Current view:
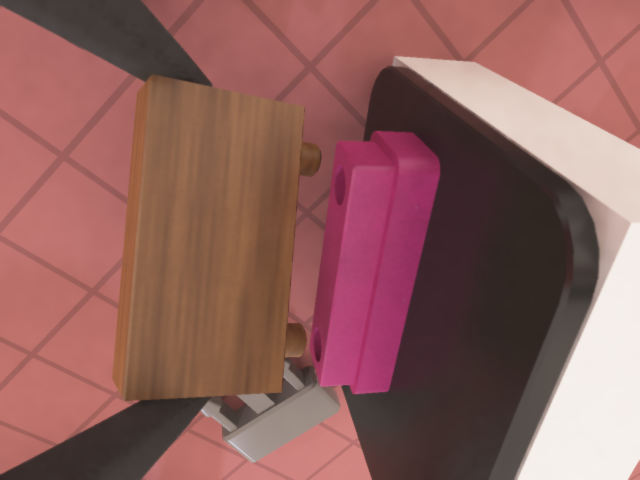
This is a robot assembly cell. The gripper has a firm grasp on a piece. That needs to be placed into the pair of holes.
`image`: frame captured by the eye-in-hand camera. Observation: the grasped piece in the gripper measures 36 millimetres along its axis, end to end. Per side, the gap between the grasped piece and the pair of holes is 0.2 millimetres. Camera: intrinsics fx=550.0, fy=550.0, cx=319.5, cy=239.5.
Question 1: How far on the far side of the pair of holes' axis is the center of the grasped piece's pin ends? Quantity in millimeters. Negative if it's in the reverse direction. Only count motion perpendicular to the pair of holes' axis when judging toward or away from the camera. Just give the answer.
+6.7

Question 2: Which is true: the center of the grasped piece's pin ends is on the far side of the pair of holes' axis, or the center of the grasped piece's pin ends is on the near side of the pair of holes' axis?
Far side

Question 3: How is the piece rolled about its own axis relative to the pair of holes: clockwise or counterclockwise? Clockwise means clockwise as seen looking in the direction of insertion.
Counterclockwise

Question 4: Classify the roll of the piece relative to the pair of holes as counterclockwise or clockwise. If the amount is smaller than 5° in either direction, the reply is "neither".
Counterclockwise

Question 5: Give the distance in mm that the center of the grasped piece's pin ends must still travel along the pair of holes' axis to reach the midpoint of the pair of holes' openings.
2.6 mm

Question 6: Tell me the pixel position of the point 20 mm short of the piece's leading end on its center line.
[215, 242]

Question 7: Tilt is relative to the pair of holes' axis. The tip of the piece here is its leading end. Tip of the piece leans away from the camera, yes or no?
Yes

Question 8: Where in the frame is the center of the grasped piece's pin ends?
[307, 250]

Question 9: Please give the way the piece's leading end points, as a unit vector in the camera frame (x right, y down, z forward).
[0.88, 0.08, 0.46]

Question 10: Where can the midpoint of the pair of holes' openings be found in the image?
[327, 271]

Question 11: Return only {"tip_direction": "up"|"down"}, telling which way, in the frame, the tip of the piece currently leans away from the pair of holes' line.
{"tip_direction": "down"}

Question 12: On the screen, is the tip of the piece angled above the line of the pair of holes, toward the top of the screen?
No

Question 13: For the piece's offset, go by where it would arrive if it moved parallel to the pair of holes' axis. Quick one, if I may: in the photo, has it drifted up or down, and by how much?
Up, 4.6 mm

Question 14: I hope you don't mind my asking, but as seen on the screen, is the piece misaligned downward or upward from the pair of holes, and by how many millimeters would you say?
Upward, 4.6 mm

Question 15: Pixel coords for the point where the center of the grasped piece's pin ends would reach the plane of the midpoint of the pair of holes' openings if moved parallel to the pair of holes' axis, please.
[319, 249]
